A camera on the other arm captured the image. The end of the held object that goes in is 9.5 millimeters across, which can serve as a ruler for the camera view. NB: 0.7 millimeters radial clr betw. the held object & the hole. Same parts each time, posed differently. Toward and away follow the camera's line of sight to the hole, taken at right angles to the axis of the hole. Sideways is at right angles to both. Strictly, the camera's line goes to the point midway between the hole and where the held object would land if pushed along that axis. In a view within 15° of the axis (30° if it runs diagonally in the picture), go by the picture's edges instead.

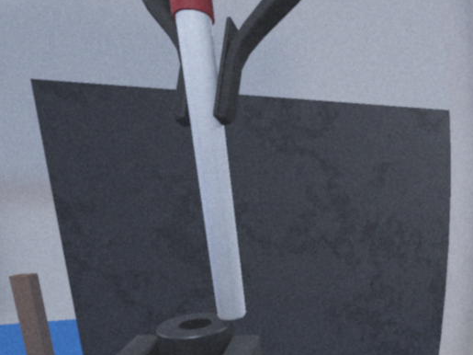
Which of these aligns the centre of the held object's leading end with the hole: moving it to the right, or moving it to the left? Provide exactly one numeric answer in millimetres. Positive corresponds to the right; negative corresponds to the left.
-12.5
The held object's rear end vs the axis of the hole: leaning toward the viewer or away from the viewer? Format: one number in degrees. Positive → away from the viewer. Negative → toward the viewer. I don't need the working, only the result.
+1
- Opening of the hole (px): (195, 323)

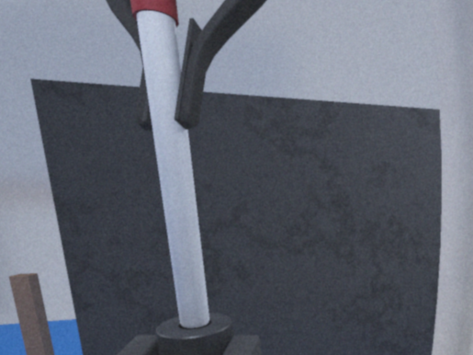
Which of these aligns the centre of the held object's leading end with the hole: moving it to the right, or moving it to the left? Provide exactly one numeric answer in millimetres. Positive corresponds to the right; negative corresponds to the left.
0.0
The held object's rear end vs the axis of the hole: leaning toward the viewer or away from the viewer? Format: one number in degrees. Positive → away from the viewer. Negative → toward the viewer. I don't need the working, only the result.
0
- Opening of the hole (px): (195, 323)

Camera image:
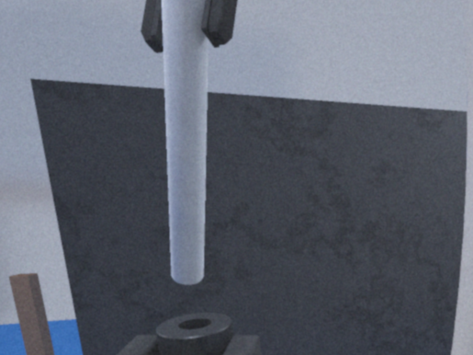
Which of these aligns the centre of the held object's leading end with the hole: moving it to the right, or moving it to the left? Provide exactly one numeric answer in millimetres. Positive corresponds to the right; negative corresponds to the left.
+0.5
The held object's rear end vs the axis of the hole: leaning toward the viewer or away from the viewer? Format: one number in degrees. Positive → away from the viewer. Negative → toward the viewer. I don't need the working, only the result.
-19
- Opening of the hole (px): (195, 323)

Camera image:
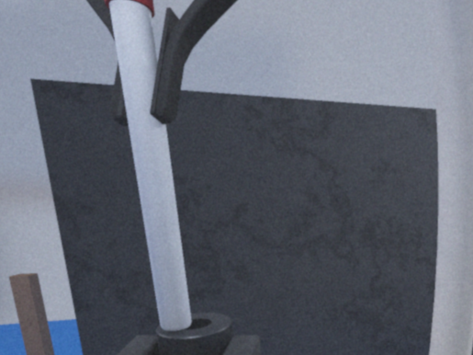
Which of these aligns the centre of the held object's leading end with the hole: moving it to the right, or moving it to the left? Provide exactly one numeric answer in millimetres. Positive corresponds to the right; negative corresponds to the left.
+5.9
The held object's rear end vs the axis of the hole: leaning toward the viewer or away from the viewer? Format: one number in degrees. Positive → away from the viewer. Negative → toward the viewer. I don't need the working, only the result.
0
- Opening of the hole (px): (195, 323)
